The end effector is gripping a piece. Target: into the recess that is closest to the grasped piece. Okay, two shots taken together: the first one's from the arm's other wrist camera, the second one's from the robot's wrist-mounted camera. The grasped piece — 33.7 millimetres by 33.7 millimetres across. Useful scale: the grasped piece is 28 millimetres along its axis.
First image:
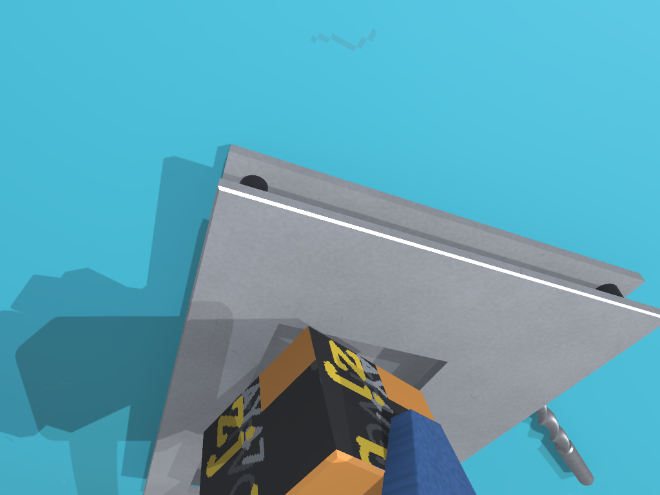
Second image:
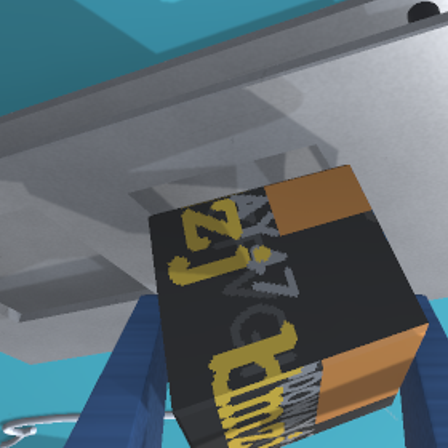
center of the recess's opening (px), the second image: (261, 221)
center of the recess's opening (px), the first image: (334, 387)
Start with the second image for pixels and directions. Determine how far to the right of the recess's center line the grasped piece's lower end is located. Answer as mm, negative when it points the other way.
-0.8
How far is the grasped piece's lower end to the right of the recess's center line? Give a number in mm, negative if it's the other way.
-0.8
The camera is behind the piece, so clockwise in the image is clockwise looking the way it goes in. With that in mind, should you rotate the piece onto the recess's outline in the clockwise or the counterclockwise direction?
Rotate it in the counterclockwise direction.
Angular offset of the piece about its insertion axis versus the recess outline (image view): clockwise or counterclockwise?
clockwise
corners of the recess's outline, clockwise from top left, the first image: (278, 323), (448, 361), (375, 434), (237, 410)
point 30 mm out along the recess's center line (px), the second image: (254, 392)
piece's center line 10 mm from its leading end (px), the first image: (323, 448)
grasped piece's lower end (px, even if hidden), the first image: (315, 408)
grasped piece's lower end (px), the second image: (256, 239)
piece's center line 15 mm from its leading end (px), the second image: (279, 320)
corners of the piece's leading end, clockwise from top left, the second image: (152, 215), (344, 164), (332, 258), (180, 304)
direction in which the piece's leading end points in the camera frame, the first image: [-0.19, -0.48, 0.85]
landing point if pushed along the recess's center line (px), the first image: (316, 380)
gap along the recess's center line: 6.8 mm
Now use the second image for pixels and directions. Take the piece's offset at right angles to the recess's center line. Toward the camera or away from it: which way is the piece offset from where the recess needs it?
Toward
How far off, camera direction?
5.3 mm too close to the camera.
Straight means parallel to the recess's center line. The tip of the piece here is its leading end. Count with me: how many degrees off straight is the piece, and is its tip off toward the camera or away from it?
2 degrees, away from the camera.
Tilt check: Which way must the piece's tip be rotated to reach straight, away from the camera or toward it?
The tip must be rotated 2° toward the camera.
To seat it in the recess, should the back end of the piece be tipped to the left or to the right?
left
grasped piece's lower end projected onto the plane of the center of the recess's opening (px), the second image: (257, 207)
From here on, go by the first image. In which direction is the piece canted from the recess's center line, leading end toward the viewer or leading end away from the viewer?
away
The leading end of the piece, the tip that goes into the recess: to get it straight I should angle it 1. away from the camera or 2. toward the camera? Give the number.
2
